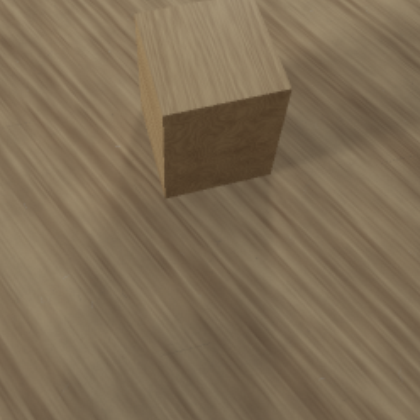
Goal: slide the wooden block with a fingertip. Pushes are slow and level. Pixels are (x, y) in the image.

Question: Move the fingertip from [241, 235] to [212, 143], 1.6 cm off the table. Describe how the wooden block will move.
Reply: It slides along with almost no turn.

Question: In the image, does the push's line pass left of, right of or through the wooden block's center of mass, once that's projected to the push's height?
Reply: Through it

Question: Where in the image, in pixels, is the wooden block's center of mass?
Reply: [206, 99]
